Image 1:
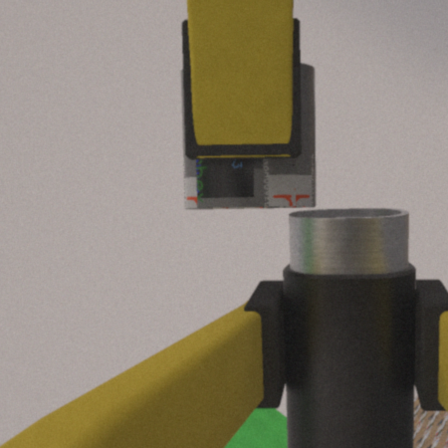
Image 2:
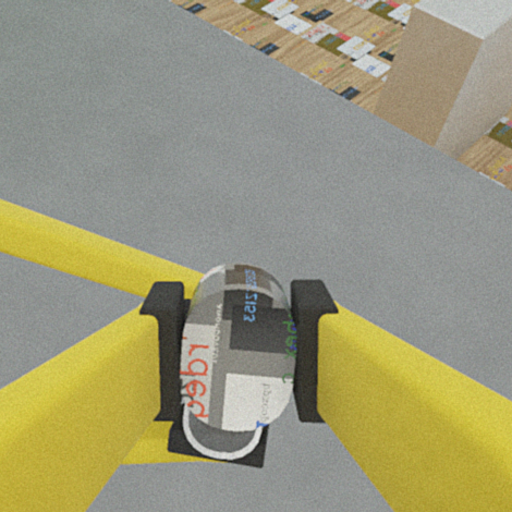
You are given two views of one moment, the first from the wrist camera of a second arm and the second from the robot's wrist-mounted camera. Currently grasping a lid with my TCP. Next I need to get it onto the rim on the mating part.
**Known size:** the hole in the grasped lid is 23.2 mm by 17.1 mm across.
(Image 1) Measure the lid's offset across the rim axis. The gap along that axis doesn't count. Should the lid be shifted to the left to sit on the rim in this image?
No

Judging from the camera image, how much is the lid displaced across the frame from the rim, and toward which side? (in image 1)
19 mm toward the left

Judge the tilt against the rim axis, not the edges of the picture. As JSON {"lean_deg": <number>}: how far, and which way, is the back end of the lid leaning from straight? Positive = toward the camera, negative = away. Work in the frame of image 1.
{"lean_deg": -5.9}

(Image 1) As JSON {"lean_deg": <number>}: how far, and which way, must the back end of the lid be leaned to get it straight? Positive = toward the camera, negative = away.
{"lean_deg": 5.9}

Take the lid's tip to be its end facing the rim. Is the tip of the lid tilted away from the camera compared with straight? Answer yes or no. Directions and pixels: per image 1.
no

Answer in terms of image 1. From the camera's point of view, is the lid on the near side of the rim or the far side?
The far side.
